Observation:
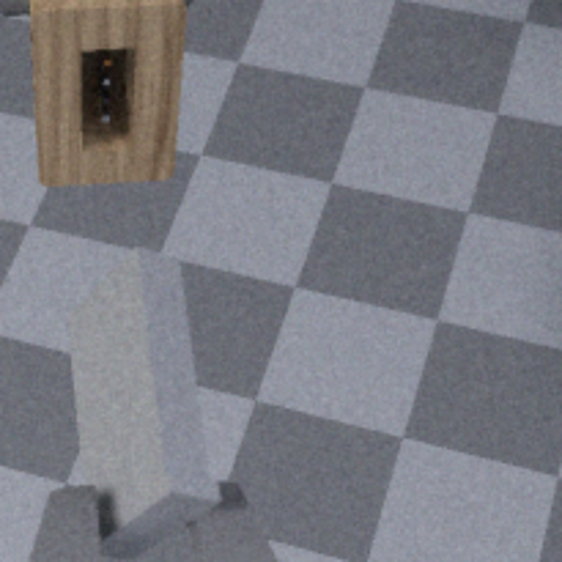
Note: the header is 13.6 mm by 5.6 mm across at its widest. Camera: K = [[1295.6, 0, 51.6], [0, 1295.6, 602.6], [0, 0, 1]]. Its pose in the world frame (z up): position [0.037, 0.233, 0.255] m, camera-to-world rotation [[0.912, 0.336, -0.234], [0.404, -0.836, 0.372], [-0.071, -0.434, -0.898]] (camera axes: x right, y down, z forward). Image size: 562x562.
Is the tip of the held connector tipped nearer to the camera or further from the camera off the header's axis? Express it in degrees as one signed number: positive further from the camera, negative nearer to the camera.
-6
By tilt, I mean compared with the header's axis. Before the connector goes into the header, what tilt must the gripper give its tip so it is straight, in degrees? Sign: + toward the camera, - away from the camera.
-6°
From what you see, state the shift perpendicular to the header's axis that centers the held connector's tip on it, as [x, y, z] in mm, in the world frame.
[0.2, 0.1, 2.2]
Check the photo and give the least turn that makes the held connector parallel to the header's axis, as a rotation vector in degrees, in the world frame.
[-6, -3, -2]
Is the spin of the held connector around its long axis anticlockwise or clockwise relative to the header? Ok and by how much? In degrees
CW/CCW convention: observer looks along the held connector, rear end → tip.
31° clockwise
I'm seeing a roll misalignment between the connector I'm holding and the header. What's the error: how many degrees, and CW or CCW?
31° CW
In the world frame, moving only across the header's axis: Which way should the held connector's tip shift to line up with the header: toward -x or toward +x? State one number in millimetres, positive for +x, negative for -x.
0
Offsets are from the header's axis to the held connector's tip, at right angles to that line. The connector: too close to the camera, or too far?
Too far
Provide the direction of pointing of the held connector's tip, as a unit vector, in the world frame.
[-0.47, 0.88, 0.10]
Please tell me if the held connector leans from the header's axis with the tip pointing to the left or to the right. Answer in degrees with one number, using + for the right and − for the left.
-2
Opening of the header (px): [107, 102]
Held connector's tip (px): [120, 286]
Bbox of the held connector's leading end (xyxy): [66, 243, 178, 324]
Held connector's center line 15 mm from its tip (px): [136, 418]
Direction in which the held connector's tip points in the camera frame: [-0.08, -0.93, 0.35]
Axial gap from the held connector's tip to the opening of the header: 23 mm
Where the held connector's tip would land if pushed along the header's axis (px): [105, 118]
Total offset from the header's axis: 2 mm
